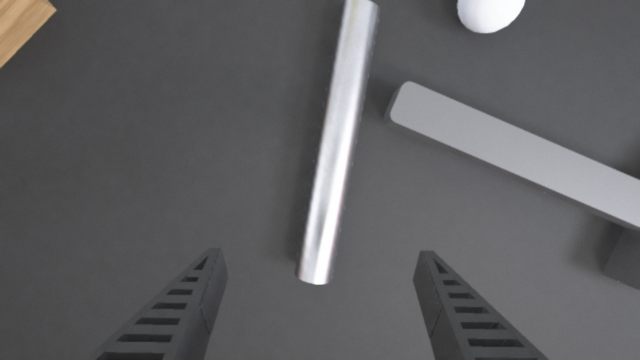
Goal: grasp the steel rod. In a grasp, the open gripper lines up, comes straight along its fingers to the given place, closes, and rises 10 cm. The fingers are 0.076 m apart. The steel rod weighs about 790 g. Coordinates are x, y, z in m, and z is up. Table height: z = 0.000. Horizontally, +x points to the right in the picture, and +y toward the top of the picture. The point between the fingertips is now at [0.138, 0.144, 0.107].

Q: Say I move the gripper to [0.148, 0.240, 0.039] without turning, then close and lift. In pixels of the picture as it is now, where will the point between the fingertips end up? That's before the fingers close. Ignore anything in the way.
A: [338, 66]

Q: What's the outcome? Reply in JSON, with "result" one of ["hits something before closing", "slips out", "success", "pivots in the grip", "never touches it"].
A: {"result": "never touches it"}
